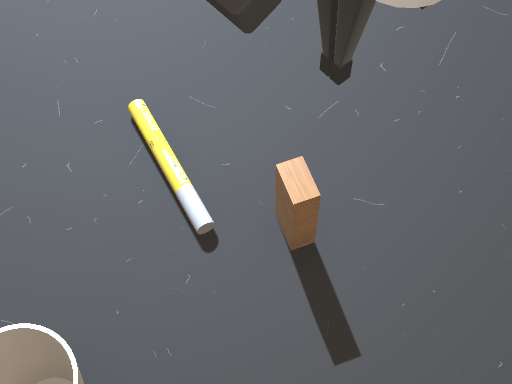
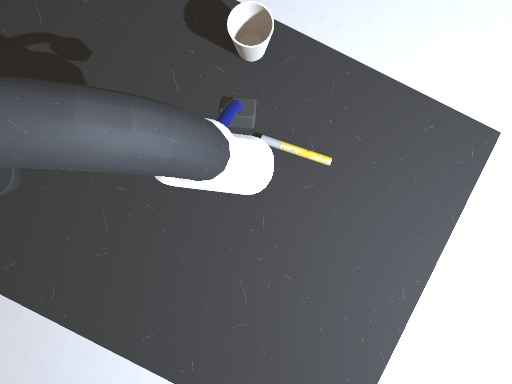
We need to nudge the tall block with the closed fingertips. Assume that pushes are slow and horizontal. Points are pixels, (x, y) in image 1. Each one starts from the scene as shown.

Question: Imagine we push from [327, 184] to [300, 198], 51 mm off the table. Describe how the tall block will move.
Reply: It starts to tip over.

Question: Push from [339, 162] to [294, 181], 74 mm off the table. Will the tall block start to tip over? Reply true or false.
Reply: true
